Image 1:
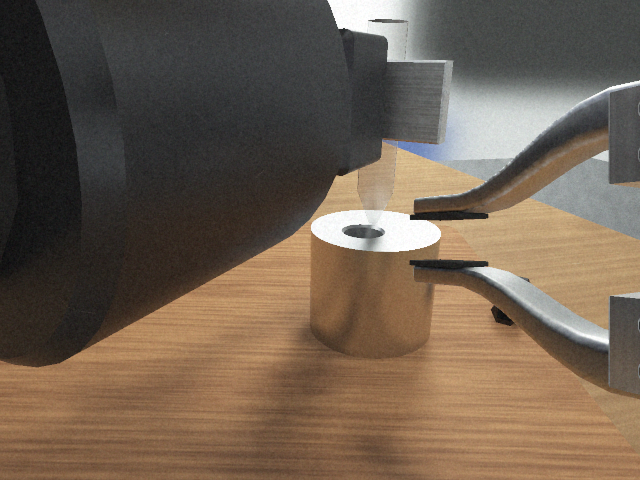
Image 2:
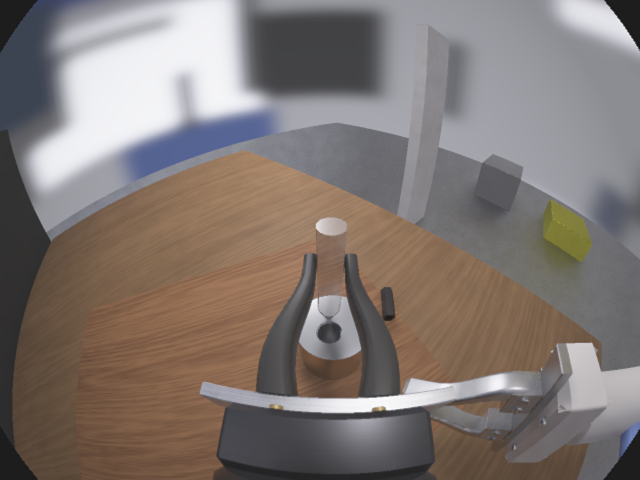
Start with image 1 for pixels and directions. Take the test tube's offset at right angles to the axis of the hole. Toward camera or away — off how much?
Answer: 11.7 mm away from the camera.
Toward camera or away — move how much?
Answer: 11.7 mm toward the camera.
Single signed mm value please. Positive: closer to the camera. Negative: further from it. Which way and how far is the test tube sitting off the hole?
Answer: -11.7
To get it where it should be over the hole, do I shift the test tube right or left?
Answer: left
